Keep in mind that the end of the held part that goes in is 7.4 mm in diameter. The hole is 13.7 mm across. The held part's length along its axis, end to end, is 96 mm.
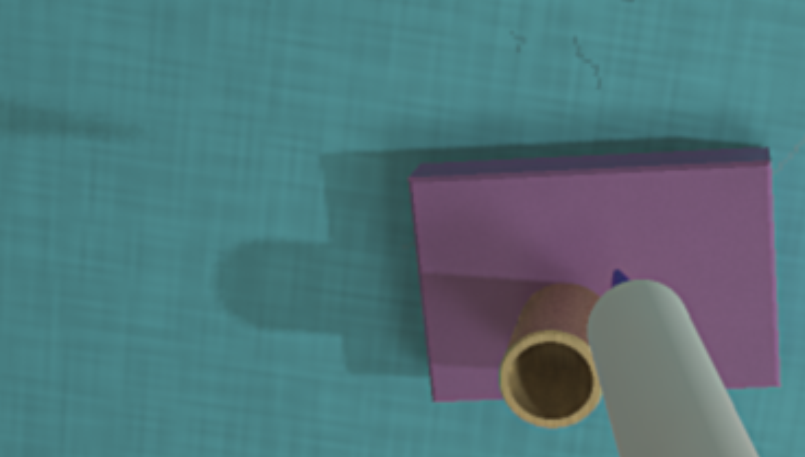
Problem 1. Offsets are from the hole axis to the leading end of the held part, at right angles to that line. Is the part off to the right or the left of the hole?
It's off to the right.

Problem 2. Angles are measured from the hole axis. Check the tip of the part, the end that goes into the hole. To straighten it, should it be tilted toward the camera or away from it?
Toward the camera

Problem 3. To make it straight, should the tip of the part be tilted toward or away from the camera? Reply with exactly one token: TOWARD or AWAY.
TOWARD

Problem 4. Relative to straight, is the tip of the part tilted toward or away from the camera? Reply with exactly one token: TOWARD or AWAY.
AWAY

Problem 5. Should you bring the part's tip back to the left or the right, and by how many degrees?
The right, 12°

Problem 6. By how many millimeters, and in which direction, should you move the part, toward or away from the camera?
26.7 mm away from the camera
